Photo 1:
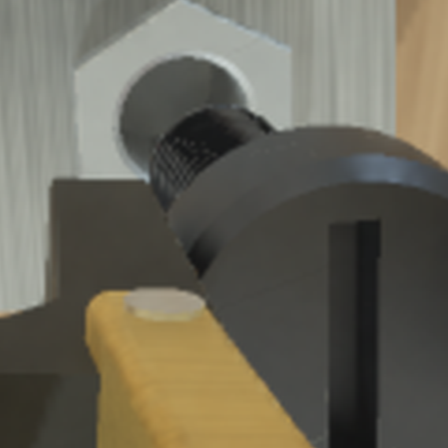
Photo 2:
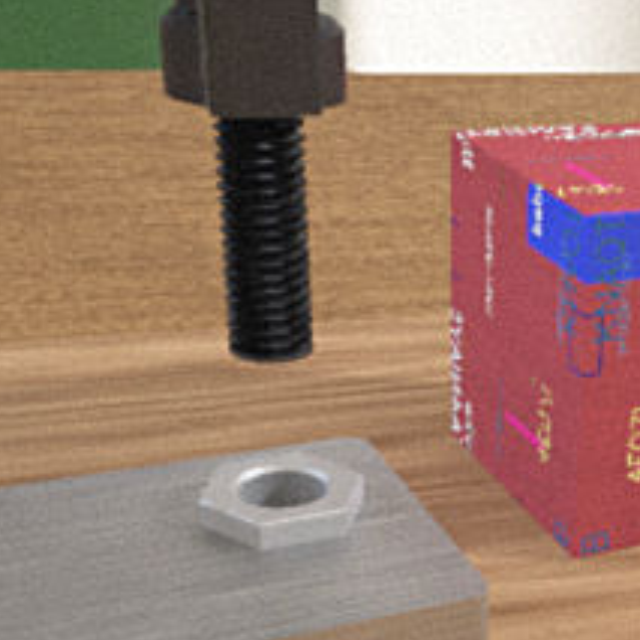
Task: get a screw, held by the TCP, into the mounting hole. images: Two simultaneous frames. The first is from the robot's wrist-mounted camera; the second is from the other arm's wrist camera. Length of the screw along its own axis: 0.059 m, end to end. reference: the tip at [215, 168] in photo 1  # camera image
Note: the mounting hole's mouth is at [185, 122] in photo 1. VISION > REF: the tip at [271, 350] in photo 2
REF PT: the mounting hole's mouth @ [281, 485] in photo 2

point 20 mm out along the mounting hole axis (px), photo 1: [209, 155]
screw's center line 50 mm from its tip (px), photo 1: [323, 309]
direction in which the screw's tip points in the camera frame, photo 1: [0.03, -0.33, 0.94]
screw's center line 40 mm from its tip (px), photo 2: [259, 132]
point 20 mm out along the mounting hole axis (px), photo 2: [275, 391]
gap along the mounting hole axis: 29 mm
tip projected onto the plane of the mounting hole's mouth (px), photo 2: [281, 487]
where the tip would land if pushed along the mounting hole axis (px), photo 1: [180, 120]
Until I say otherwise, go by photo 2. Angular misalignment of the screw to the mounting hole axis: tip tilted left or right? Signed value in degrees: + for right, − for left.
-1
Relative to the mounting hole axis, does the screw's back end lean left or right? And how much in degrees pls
right, 1°
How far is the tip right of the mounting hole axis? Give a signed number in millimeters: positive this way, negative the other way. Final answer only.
0
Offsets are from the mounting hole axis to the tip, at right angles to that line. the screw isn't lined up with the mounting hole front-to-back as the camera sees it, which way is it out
forward, toward the camera
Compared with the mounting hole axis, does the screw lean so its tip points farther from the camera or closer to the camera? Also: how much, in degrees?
closer, 1°
